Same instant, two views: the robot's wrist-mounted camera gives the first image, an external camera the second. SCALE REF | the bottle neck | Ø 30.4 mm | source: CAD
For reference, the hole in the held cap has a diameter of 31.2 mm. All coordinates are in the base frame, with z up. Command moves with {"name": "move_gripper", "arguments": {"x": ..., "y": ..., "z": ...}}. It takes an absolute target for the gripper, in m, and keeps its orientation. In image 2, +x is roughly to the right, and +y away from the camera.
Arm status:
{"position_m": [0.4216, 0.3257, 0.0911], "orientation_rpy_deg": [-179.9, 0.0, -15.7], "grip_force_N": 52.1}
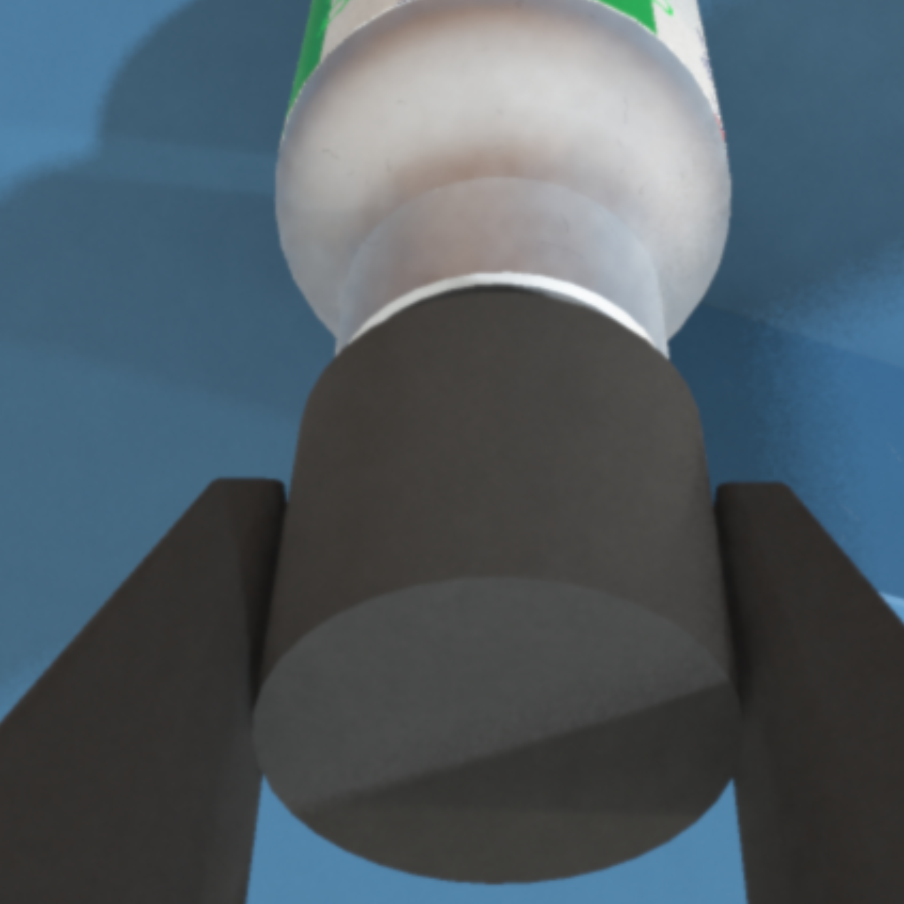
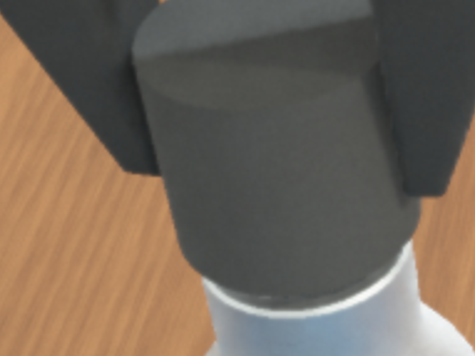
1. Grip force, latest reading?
52.1 N

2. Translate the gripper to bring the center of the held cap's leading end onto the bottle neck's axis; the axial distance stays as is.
{"name": "move_gripper", "arguments": {"x": 0.4216, "y": 0.3257, "z": 0.0911}}

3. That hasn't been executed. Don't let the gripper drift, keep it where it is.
{"name": "move_gripper", "arguments": {"x": 0.4216, "y": 0.3257, "z": 0.0911}}
